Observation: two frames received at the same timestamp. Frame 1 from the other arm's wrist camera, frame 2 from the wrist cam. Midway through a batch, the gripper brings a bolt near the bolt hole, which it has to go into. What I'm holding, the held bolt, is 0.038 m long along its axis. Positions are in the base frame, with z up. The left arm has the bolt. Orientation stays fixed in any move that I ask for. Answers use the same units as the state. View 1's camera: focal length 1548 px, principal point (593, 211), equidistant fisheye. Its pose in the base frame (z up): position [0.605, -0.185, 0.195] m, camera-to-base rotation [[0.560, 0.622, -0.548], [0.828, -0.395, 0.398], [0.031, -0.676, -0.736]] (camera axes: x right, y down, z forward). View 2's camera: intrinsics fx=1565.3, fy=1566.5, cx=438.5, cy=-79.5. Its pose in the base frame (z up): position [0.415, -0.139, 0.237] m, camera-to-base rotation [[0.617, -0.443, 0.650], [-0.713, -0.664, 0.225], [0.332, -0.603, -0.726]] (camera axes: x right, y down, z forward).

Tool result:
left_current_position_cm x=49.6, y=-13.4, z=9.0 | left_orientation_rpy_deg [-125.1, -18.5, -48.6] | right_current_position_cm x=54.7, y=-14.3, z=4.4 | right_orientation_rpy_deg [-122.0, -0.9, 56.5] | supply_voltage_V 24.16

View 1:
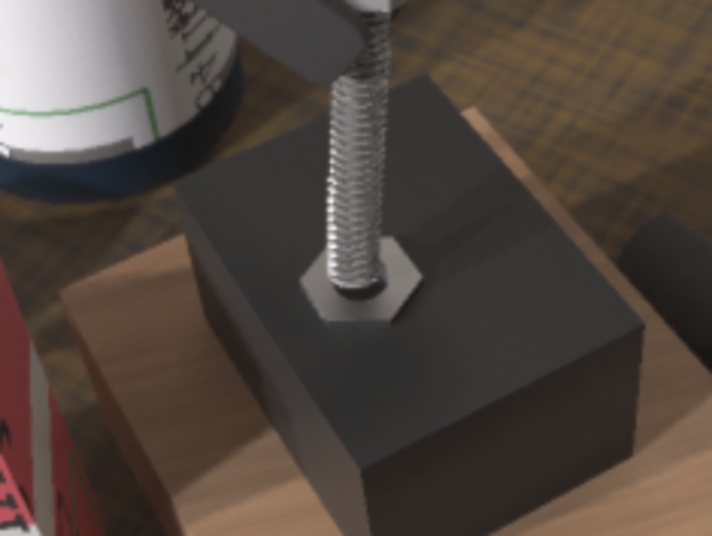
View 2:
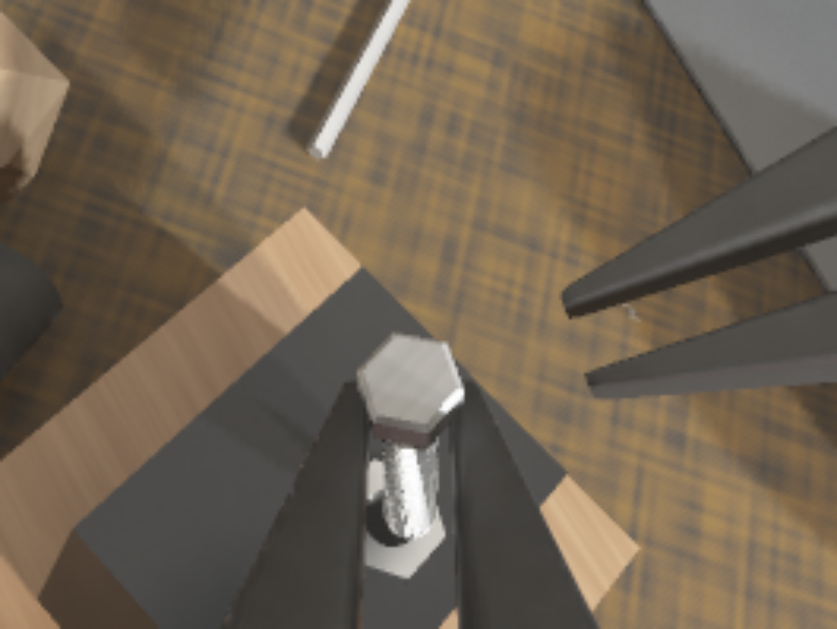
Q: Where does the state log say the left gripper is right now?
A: x=49.6, y=-13.4, z=9.0

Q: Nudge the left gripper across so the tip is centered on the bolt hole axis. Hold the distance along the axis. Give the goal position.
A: x=49.5, y=-13.3, z=9.0

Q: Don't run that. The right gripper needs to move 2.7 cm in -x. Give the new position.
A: x=52.0, y=-14.3, z=4.4
